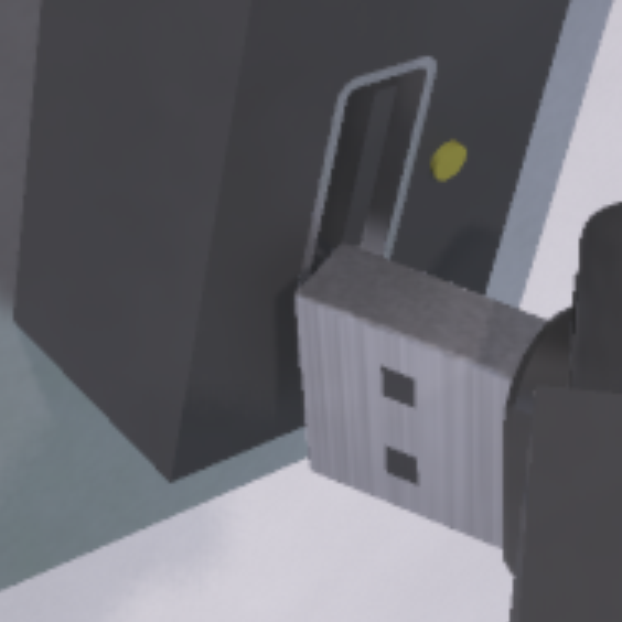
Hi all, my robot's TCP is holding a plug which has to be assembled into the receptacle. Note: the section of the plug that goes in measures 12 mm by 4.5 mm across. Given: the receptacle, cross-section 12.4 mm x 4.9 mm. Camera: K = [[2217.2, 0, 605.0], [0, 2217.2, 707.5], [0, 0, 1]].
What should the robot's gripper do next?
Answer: Tilt the plug's back end 20.5° toward the bottom of the picture and 5.3° nearer to the camera, pivoting on its tip. Turn it 10.0° clockwise, as seen from its back end. Shift the plug 7.4 mm toward the top of the picture and 4.8 mm nearer to the camera. Then push it straight in.
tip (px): (323, 358)
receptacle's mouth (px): (364, 186)
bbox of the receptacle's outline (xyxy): [302, 64, 428, 301]
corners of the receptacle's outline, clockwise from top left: (347, 89), (428, 64), (378, 272), (302, 301)
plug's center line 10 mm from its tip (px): (500, 429)
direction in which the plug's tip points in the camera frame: [-0.89, -0.38, 0.25]
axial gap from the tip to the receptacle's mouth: 1.9 mm
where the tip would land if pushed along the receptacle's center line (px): (299, 336)
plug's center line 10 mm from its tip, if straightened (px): (454, 485)
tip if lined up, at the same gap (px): (388, 209)
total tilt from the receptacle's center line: 21.2°
